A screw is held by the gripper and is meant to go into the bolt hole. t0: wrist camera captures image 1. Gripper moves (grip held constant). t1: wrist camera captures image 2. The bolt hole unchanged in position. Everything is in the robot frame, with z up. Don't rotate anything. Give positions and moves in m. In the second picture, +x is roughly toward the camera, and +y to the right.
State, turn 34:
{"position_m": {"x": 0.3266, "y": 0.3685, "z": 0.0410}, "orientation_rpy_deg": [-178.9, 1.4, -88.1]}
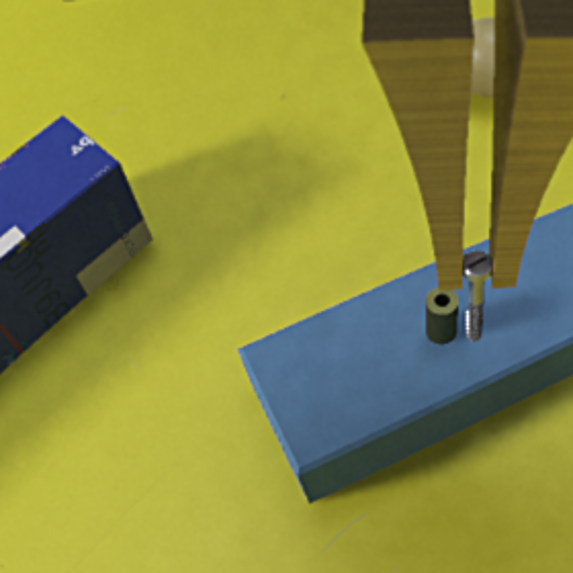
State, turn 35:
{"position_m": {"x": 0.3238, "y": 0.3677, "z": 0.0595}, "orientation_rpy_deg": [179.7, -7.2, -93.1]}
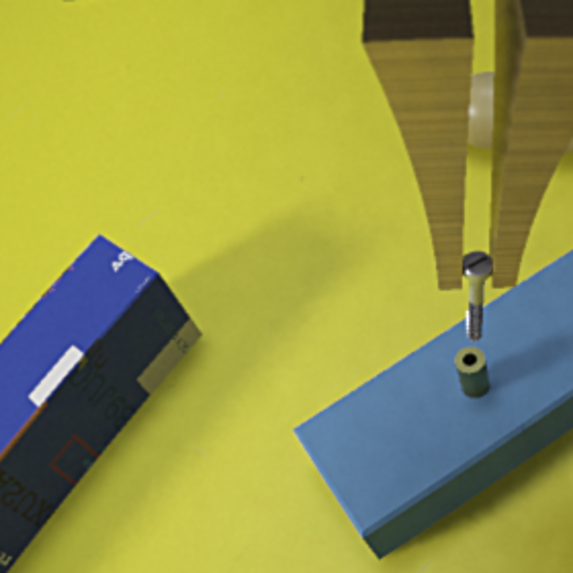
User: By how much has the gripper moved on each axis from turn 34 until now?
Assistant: {"x": -0.0028, "y": -0.0008, "z": 0.0185}
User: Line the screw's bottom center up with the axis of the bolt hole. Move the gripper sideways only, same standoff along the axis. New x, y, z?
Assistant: {"x": 0.3159, "y": 0.3650, "z": 0.0595}
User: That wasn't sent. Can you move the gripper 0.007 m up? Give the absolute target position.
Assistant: {"x": 0.3238, "y": 0.3677, "z": 0.0665}
